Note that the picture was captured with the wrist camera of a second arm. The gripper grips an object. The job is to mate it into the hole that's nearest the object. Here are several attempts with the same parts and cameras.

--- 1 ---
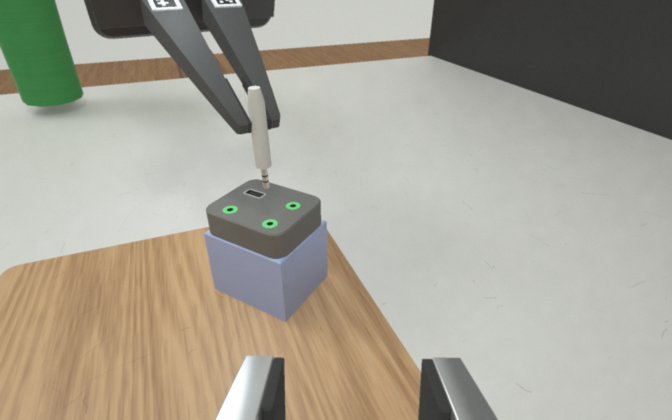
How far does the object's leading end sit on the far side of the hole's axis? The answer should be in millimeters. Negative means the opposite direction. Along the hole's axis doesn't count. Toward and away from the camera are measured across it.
0.3
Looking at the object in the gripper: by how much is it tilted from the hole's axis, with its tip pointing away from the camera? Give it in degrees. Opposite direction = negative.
2.4
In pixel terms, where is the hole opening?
(269, 223)
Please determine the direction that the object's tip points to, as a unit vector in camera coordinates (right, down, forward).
[0.01, 0.82, 0.57]
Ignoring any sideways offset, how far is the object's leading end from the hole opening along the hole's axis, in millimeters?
23.7 mm

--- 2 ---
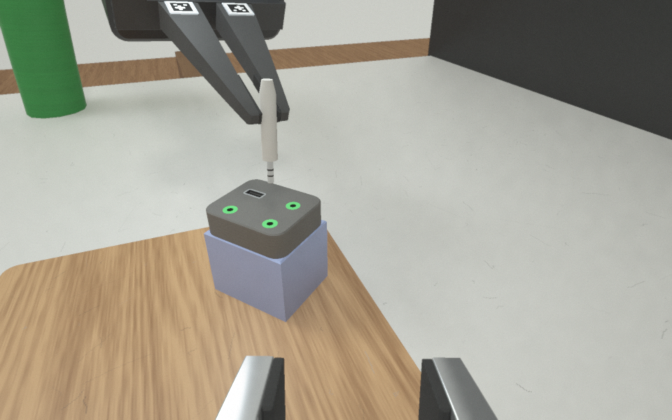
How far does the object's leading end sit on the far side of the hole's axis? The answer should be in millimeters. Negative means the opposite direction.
3.6
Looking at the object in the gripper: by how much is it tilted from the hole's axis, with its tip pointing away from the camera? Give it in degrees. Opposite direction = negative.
-5.6
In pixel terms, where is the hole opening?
(269, 223)
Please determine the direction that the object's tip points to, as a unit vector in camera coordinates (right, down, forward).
[-0.03, 0.90, 0.44]
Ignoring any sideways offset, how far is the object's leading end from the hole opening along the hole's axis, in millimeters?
24.7 mm

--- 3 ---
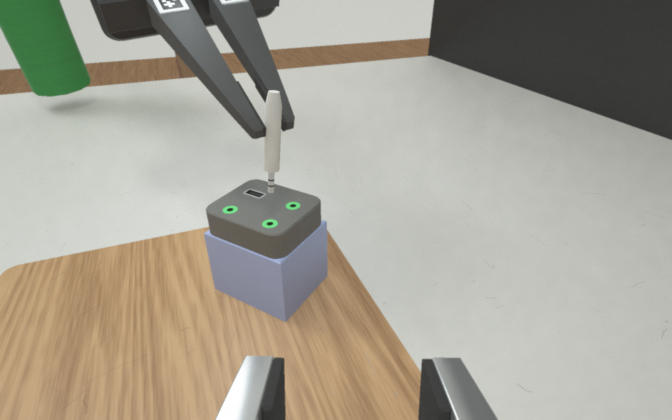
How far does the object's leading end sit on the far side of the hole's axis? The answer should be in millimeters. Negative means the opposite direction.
0.7
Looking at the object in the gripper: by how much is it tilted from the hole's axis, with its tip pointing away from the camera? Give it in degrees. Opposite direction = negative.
-2.8
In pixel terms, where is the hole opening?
(269, 223)
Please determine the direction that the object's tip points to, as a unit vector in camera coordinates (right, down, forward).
[-0.10, 0.88, 0.47]
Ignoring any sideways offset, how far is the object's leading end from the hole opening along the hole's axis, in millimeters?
20.2 mm

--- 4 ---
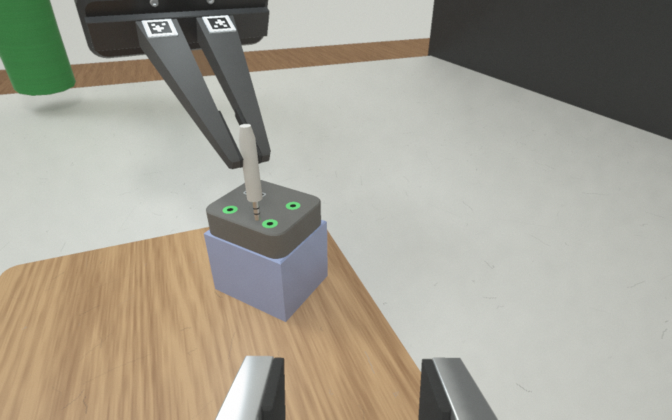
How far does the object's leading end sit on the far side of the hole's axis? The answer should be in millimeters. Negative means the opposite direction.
-0.4
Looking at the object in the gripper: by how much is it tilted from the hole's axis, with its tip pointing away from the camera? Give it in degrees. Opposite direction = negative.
-2.2
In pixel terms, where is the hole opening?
(269, 223)
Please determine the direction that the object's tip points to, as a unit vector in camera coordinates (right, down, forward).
[0.02, 0.87, 0.50]
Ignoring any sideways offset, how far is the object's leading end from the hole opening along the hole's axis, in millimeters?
3.8 mm

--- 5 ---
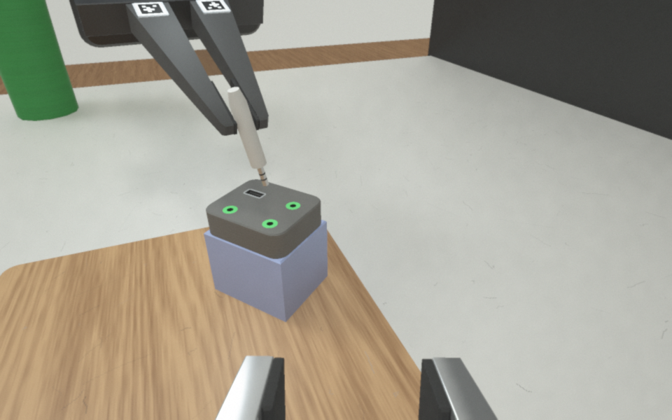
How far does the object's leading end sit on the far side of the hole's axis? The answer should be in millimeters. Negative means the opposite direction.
0.0
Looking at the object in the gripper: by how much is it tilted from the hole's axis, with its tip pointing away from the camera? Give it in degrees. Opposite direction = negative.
6.0
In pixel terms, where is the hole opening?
(269, 223)
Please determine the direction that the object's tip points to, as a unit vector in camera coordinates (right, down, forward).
[0.16, 0.76, 0.63]
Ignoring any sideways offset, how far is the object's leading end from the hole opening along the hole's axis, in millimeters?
25.6 mm

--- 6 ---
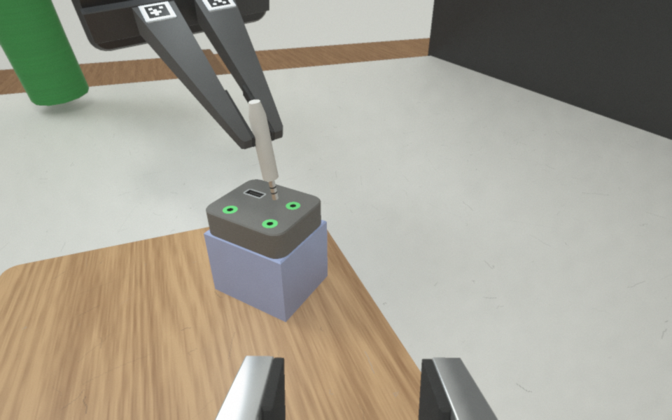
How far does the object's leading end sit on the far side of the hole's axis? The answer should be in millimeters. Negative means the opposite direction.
-3.7
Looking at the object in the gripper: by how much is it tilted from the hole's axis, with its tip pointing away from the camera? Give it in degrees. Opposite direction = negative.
1.8
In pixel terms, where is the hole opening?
(269, 223)
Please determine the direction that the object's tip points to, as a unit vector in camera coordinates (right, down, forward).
[0.10, 0.82, 0.57]
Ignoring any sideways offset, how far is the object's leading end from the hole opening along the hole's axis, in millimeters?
18.3 mm
